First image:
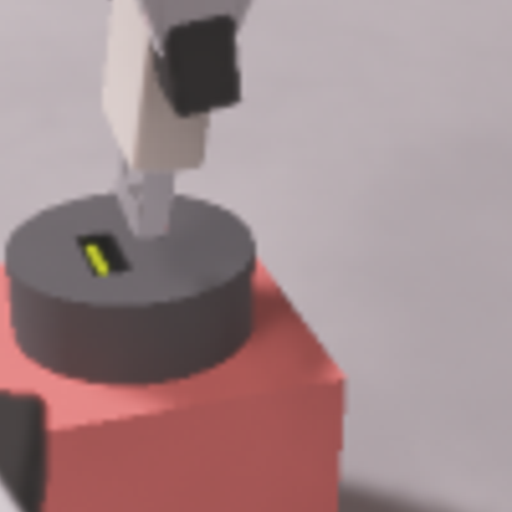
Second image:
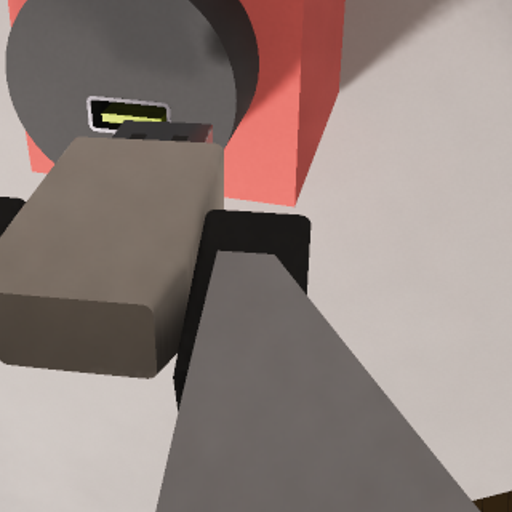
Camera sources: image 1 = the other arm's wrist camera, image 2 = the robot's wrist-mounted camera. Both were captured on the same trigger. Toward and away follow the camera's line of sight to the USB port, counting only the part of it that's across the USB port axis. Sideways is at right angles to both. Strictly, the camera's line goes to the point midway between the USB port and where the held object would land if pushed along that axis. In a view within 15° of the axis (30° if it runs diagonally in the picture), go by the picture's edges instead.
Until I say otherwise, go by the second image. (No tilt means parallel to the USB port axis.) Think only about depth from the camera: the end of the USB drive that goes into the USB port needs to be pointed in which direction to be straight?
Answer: Toward the camera
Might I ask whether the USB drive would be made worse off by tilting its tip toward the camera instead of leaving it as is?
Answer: No
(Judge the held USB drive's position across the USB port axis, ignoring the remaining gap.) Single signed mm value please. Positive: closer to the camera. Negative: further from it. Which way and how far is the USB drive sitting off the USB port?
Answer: 9
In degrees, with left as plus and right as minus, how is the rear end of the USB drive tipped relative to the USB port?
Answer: -3°
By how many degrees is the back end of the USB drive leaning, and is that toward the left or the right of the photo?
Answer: 3°, toward the right.
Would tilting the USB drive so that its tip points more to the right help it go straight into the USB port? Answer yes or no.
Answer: yes
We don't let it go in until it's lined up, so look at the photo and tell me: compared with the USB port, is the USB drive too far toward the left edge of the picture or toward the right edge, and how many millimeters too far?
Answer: Toward the right edge, 6 mm
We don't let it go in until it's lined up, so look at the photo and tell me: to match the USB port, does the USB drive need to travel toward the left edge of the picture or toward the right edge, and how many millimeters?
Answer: Toward the left edge, 6 mm
